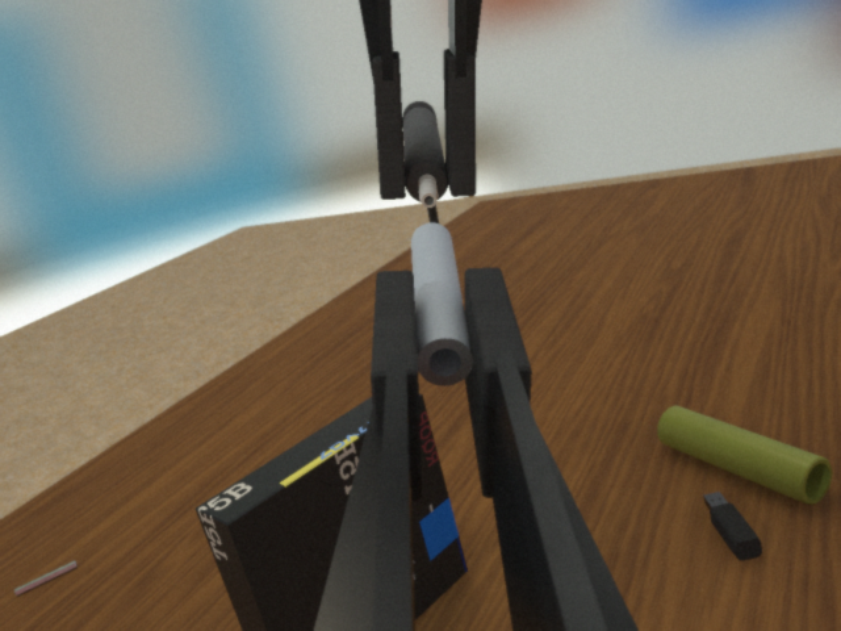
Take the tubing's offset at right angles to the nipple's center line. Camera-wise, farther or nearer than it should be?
Farther
